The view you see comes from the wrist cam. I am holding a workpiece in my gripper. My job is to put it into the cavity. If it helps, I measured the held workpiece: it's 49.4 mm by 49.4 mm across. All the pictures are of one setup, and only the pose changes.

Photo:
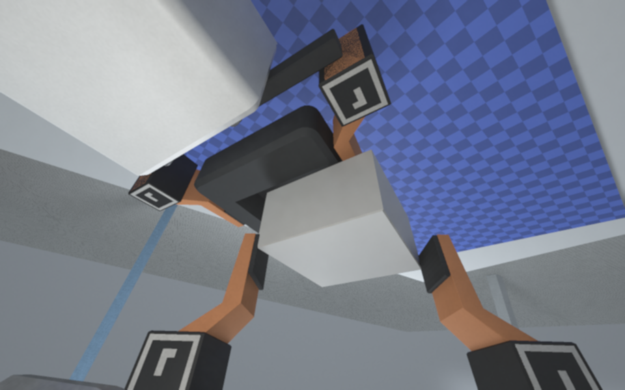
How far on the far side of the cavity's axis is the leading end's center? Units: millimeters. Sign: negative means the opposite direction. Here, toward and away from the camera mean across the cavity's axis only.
-11.5
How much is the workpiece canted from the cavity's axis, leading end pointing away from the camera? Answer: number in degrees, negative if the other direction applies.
0.0
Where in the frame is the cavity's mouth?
[306, 214]
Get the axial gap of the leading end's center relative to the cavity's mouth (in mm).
2.3 mm

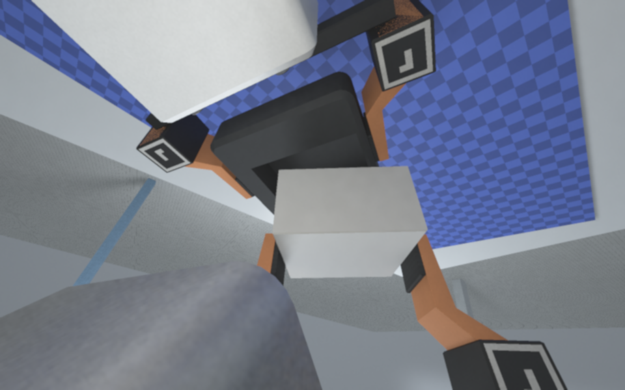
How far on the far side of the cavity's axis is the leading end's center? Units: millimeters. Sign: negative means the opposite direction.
-3.8
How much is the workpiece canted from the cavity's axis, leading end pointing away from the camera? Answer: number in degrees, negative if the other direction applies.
-4.6
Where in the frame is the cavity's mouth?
[321, 188]
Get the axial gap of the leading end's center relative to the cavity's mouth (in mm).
12.5 mm
